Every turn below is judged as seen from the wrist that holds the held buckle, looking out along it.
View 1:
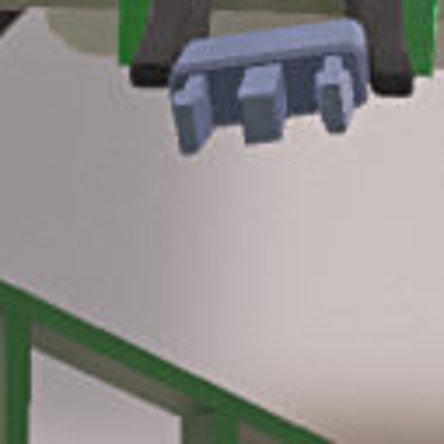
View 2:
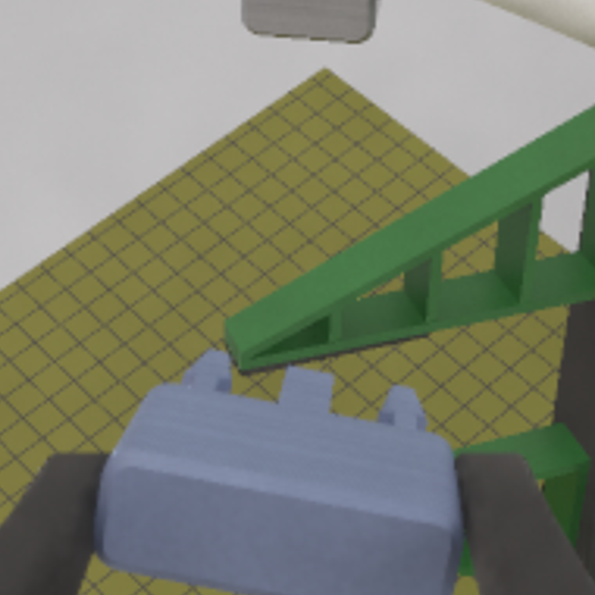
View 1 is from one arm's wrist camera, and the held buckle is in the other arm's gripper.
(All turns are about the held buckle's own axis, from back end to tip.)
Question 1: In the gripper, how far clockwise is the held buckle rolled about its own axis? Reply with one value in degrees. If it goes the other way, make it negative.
10.8
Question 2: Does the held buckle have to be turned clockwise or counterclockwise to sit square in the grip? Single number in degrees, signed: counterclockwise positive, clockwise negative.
10.8
